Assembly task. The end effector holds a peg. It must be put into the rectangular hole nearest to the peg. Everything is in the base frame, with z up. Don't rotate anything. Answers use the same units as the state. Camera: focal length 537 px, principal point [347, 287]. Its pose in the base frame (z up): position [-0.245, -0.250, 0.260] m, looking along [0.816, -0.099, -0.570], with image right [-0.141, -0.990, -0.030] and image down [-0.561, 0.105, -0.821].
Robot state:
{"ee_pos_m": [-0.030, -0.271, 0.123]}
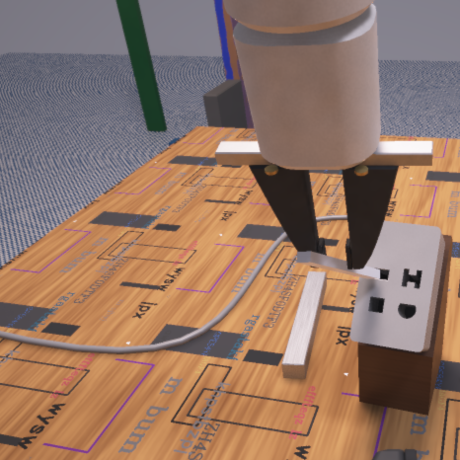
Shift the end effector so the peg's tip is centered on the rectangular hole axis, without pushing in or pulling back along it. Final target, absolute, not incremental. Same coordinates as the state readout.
[-0.031, -0.274, 0.124]

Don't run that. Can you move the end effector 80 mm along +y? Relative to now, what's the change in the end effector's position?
[0.000, 0.080, 0.000]
